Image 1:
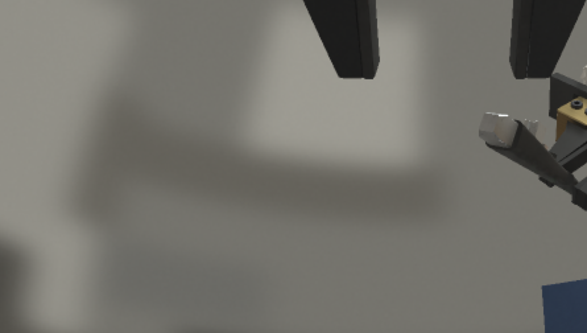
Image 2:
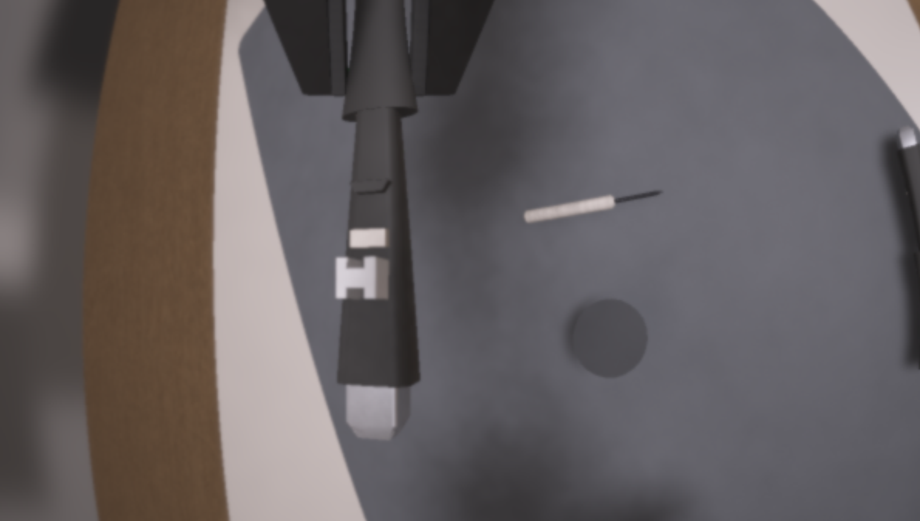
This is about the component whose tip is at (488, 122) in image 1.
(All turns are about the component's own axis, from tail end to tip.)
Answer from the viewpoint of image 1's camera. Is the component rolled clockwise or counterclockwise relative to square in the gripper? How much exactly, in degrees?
19° counterclockwise
